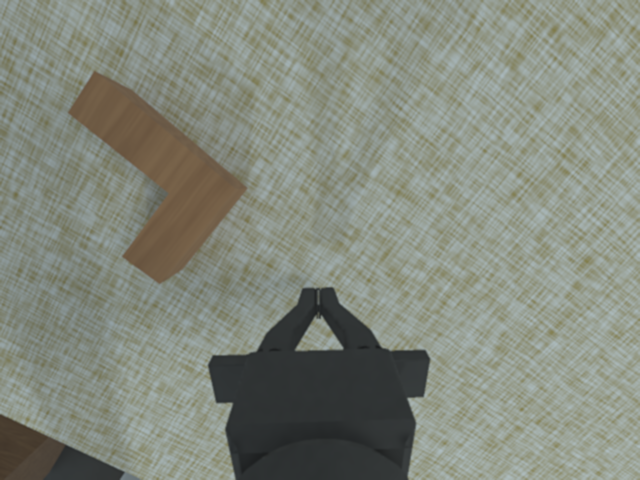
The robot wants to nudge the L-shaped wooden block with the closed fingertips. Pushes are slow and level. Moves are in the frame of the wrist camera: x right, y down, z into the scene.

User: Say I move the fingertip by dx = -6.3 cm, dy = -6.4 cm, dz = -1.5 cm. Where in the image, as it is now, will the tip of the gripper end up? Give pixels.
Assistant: (209, 190)

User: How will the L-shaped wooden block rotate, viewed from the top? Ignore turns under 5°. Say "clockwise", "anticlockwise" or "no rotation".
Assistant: anticlockwise

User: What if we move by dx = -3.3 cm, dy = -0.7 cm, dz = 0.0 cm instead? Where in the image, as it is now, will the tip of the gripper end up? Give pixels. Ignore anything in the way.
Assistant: (265, 283)

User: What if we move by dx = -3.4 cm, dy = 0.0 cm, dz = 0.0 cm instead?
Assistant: (264, 294)

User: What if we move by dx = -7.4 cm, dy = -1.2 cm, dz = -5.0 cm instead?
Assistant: (150, 290)

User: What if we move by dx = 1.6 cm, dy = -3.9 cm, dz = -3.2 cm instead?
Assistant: (348, 230)
